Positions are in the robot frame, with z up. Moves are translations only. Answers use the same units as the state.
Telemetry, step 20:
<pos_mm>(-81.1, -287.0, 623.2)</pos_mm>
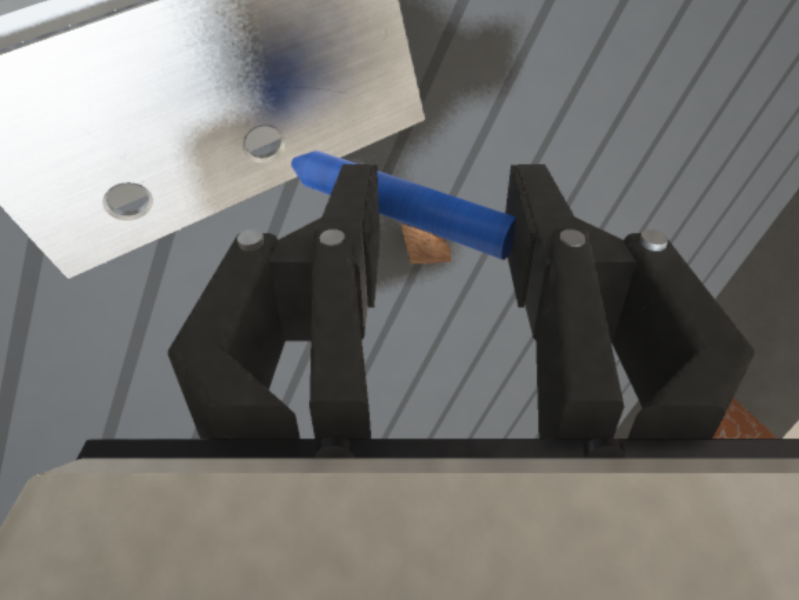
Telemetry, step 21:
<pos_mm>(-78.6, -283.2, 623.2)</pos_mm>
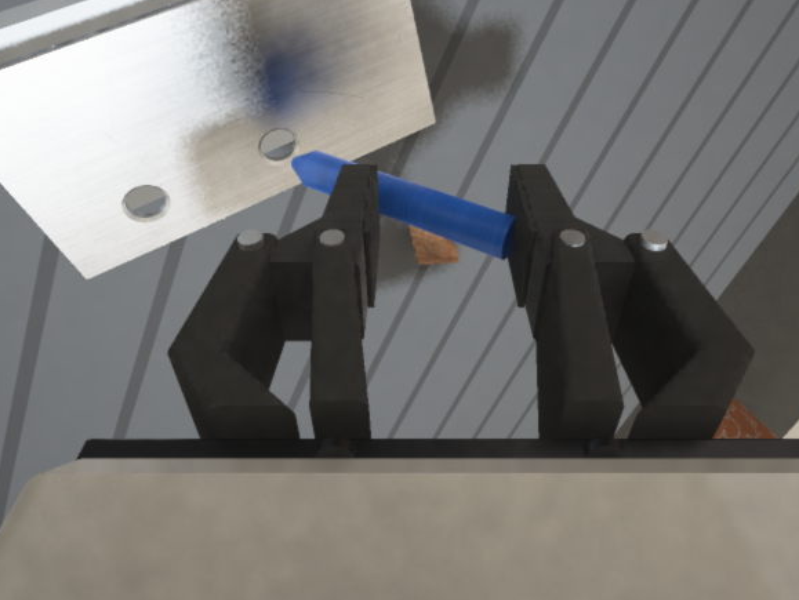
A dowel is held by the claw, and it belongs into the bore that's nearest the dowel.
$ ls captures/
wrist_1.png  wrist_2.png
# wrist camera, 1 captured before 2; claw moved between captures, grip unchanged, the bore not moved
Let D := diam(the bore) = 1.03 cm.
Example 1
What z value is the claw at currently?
623.2
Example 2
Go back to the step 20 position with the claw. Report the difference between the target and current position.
(-2.5, -3.8, 0.0)
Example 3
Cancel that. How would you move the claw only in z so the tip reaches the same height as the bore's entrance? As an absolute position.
(-78.6, -283.2, 609.4)
